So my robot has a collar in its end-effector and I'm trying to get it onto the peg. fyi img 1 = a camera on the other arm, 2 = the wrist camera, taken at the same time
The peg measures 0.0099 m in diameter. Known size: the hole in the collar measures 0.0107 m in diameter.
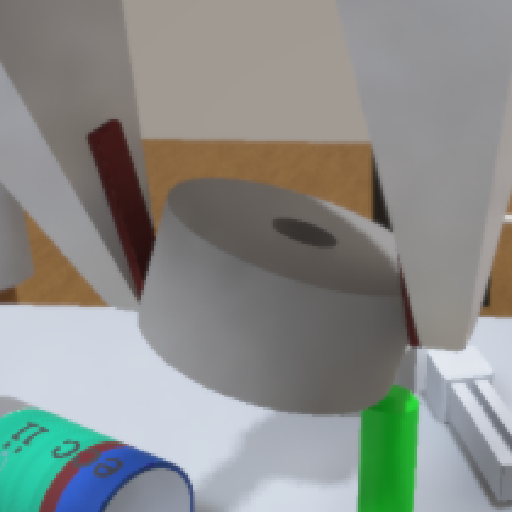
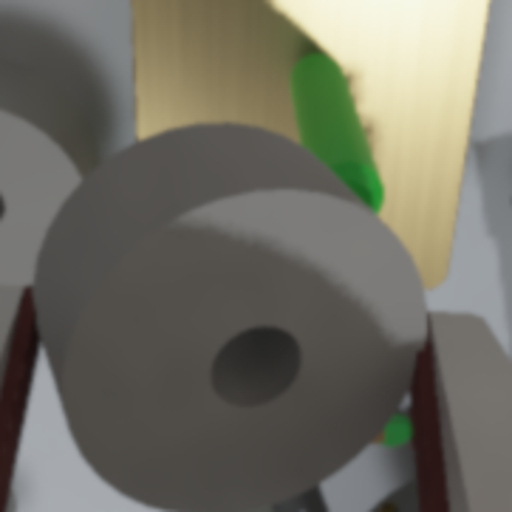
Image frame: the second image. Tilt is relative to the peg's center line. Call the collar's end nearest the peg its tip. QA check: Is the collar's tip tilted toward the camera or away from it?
The tip is tilted 2.9° toward the camera.
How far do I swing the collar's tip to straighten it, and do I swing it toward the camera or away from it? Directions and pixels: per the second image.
2.9°, away from the camera
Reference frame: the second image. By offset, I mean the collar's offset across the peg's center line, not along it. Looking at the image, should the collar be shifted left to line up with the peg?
No
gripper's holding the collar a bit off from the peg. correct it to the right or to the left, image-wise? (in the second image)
to the right
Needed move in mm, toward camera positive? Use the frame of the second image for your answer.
5.3 mm
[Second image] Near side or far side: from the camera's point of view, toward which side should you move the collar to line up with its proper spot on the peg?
Near side
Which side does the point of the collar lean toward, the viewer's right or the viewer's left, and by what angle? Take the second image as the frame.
The viewer's left, 17.5°
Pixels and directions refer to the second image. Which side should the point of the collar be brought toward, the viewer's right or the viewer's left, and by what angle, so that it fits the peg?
The viewer's right, 17.5°
